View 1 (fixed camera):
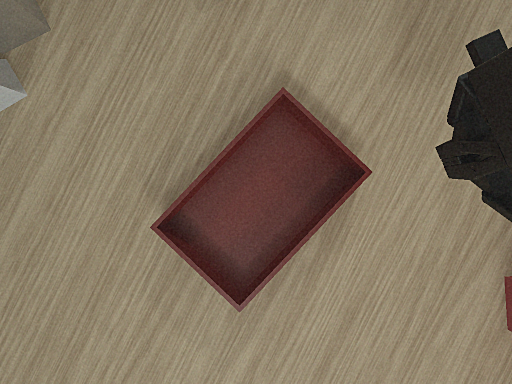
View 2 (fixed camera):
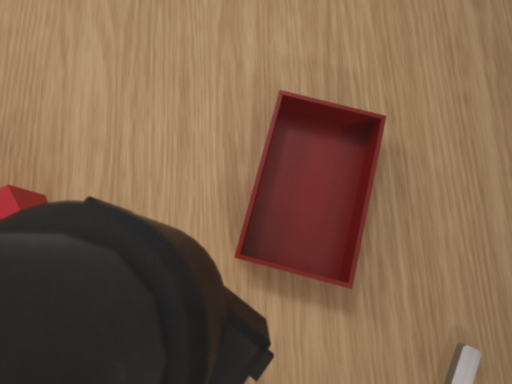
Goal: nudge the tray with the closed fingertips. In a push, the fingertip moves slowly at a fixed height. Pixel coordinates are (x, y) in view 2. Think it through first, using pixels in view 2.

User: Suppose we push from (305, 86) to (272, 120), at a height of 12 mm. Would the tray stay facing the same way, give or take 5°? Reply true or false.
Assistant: Center of mass: (309, 189)
Looking along the push, its line passes 72 mm right of the center of mass.
Pushing on the right turns it counterclockwise.
Answer: false
